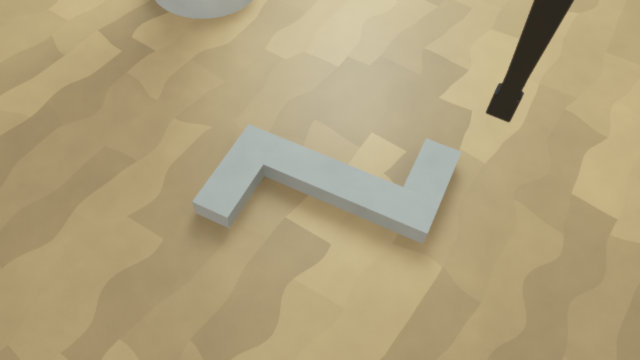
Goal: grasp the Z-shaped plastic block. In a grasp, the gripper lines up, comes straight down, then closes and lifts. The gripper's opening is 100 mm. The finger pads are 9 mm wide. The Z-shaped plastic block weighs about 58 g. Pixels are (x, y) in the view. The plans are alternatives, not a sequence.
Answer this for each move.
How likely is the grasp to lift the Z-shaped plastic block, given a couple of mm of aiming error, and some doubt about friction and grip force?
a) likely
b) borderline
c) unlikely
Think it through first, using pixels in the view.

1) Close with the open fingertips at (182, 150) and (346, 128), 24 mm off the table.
Way in: clear.
Between the pads: nothing. They close 11 mm short of it.
Answer: c

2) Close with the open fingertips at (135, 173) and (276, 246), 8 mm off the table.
Way in: clear.
The fingers overlap it by 5 mm from their tips.
Width at the pads: 23 mm
Once gripped, the pads press on it head-on.
Weight: about 58 g
Center of mass: (332, 181), 76 mm horizontally from the middle of where it's gripped
The pads can hold that.
Answer: a
